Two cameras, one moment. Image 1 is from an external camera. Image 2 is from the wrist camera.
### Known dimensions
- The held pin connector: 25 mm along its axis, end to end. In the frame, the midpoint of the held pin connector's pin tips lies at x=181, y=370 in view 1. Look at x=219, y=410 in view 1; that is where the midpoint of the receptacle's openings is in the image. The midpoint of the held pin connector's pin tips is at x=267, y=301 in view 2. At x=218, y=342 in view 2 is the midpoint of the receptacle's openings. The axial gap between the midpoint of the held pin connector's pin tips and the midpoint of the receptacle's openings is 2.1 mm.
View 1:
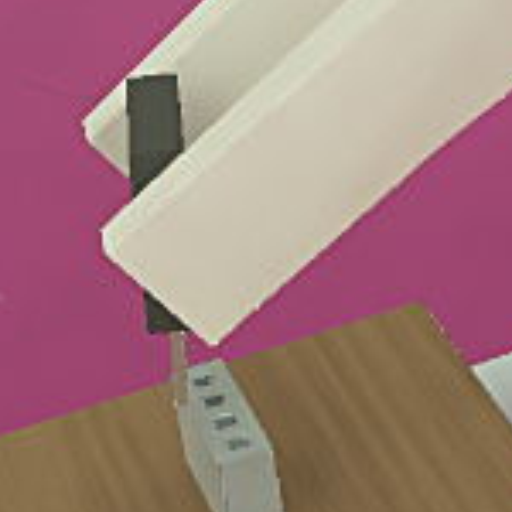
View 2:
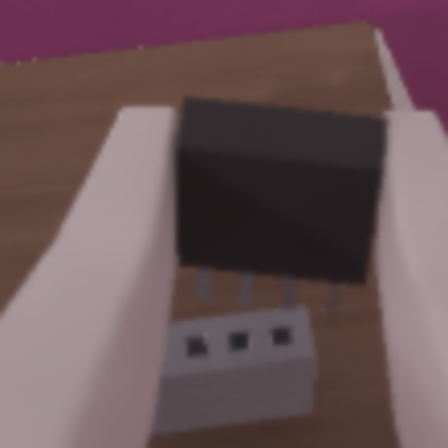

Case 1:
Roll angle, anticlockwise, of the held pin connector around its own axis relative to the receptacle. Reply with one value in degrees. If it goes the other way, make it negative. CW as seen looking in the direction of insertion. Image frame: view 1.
-14
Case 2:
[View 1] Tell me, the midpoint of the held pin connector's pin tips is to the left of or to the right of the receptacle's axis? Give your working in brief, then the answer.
Tip at x=181, y=370, receptacle at x=219, y=410
Gap along the axis ≈ 2.1 mm
Pushed straight in, it lands at x=185, y=391
Its miss has a component of 29.9 px to the left
Scale that way ≈ 11.38 px/mm
Offset = 29.9 / 11.38 = 2.6 mm
Answer: Left
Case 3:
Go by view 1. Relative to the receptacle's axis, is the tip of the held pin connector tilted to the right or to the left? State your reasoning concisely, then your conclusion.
Tip at x=181, y=370
20 mm back along its center line: x=158, y=161
If it were straight, that would be at x=143, y=169
The difference has a component of 16.3 px to the right
At about 11.52 px/mm, that's 16.3 / 11.52 = 1.4 mm
Its rear end leans asin(1.4 / 20) = 4° that way, so its tip points to the left
Answer: Left
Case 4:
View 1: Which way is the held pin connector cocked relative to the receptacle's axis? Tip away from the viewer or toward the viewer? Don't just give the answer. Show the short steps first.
Tip at x=181, y=370
20 mm back along its center line: x=158, y=161
If it were straight, that would be at x=143, y=169
The difference has a component of 4.9 px away from the viewer
At about 5.62 px/mm, that's 4.9 / 5.62 = 0.9 mm
Its rear end leans asin(0.9 / 20) = 3° that way, so its tip points toward the viewer
Answer: Toward
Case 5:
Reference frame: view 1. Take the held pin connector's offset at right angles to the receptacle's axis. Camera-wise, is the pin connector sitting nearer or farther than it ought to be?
farther
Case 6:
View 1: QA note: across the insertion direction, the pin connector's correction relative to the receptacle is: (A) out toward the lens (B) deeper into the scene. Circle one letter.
A
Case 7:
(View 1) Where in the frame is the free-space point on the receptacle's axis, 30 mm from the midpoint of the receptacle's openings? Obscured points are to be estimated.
x=161, y=101
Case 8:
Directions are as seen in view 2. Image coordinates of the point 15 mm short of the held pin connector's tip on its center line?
x=276, y=203
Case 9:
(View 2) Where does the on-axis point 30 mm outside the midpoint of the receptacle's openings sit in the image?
x=212, y=111
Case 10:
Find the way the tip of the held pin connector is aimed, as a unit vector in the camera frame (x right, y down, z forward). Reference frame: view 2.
[-0.05, 0.64, 0.77]
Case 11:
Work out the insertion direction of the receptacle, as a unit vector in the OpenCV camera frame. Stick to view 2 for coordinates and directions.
[-0.01, 0.69, 0.72]
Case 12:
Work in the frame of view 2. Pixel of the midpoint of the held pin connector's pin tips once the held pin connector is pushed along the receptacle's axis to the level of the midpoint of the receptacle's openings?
x=266, y=316
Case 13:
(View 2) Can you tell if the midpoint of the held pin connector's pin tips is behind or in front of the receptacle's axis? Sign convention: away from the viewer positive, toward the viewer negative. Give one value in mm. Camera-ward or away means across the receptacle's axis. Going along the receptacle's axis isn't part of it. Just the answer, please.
2.5
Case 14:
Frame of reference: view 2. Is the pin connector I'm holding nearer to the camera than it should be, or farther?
It's farther than it should be.
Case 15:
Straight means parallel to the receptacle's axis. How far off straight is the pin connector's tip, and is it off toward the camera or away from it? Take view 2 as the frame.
4°, away from the camera
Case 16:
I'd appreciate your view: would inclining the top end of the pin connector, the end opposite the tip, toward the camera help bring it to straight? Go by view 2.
No
